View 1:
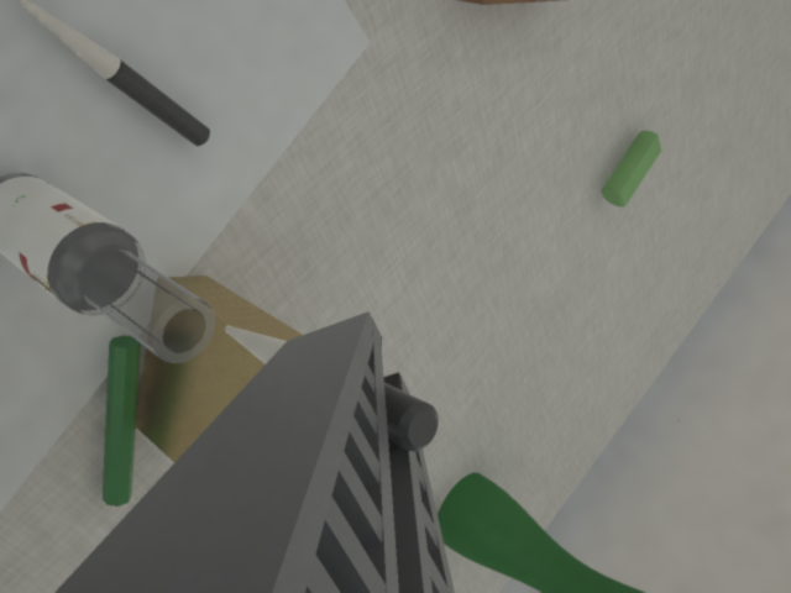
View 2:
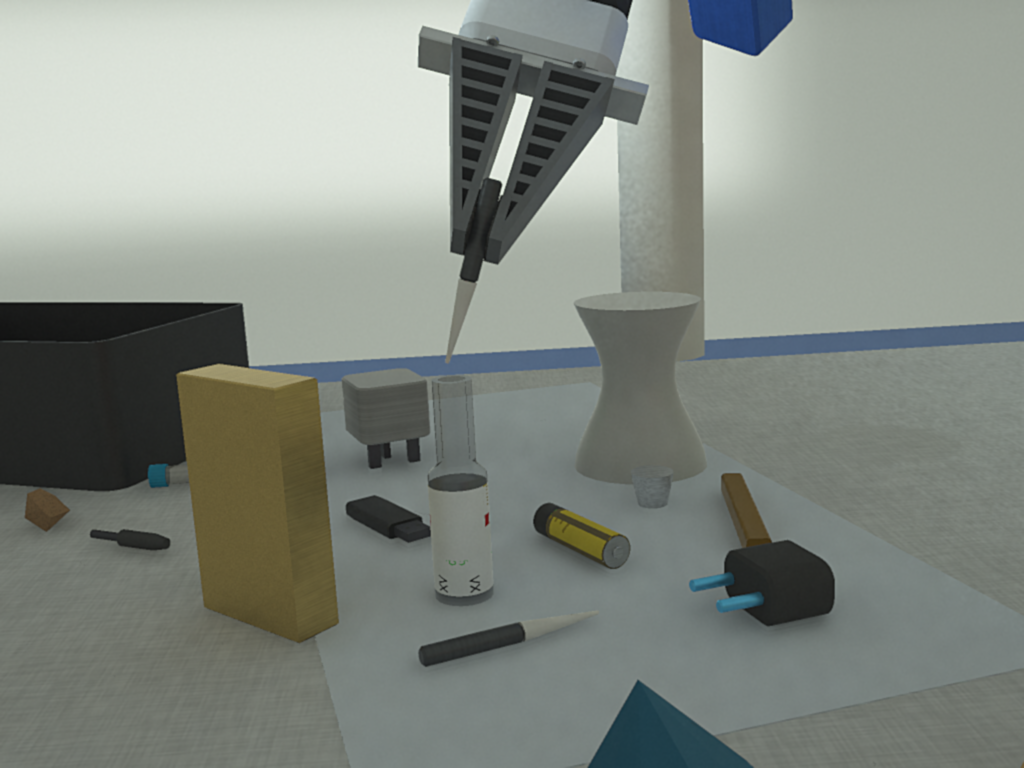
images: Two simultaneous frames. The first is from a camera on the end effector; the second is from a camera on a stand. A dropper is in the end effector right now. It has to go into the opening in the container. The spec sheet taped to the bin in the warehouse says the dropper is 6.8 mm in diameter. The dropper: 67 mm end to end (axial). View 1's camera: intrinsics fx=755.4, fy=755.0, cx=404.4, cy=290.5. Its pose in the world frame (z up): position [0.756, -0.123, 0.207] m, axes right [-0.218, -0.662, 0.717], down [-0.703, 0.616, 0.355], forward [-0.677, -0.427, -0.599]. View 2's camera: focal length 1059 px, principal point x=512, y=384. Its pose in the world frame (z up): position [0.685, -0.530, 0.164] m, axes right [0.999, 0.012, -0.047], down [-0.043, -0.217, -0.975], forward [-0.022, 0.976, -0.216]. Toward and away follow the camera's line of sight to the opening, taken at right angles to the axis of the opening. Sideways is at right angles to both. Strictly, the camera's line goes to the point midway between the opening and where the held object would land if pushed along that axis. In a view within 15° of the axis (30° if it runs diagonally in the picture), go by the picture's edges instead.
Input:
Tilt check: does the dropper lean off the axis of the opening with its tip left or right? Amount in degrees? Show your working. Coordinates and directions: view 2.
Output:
Tip at x=447, y=362
50 mm back along its center line: x=482, y=225
If it were straight, that would be at x=438, y=221
The difference has a component of 43.4 px right
At about 2.88 px/mm, that's 43.4 / 2.88 = 15.1 mm
Its rear end leans asin(15.1 / 50) = 18° that way, so its tip points left
Final answer: Left, 18°
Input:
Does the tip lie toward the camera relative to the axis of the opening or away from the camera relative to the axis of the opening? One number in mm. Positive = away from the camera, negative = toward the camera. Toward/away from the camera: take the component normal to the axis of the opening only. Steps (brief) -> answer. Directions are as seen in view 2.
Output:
View 2: tip at x=447, y=362, opening at x=451, y=379
View 1: tip at x=227, y=328, opening at x=184, y=331
Let g be the gap along the axis, d the offset away from view 2's camera, and s the offset to the right in view 2
s ≈ -1.3 mm
In view 2 it looks 5.8 mm out along the axis: 0.98 g + 0.21 d = 5.8
In view 1 it looks -5.3 mm across the axis (down is positive): 0.98 d - 0.22 s = -5.3
Solving: g = 7.1 mm, d = -5.7 mm
Final answer: -5.7
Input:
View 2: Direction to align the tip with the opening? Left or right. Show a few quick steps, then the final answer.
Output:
Tip at x=447, y=362, opening at x=451, y=379
Gap along the axis ≈ 7.2 mm
Pushed straight in, it lands at x=448, y=382
Its miss has a component of 3.5 px left
Scale that way ≈ 2.78 px/mm
Offset = 3.5 / 2.78 = 1.3 mm
Final answer: Right
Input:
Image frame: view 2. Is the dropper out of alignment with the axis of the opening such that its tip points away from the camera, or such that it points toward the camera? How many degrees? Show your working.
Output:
If it were straight, the dropper would be seen about 79° from end-on
It's seen about 81° from end-on
Its rear end leans 81 - 79 = 2° away from the camera, so its tip points toward the camera
Final answer: Toward, 2°
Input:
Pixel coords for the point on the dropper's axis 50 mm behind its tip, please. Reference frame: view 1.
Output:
x=357, y=395
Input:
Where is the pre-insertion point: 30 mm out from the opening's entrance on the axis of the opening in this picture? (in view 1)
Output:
x=273, y=394
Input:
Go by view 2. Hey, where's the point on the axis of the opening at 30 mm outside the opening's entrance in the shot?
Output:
x=446, y=296
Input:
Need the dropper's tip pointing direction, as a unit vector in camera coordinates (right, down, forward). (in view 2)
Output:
[-0.25, 0.95, 0.16]
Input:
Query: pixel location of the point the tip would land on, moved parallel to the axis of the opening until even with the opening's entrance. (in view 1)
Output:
x=208, y=315
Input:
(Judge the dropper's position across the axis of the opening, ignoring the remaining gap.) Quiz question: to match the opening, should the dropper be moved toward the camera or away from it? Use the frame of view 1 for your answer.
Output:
Toward it
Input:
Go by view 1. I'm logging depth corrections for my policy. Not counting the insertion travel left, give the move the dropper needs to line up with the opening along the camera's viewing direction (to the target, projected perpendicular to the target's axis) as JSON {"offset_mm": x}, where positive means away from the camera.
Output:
{"offset_mm": -2.6}
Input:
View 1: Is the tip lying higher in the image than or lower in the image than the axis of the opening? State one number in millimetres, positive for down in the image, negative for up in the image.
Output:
-5.3
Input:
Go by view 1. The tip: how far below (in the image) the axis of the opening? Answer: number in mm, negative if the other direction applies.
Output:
-5.3
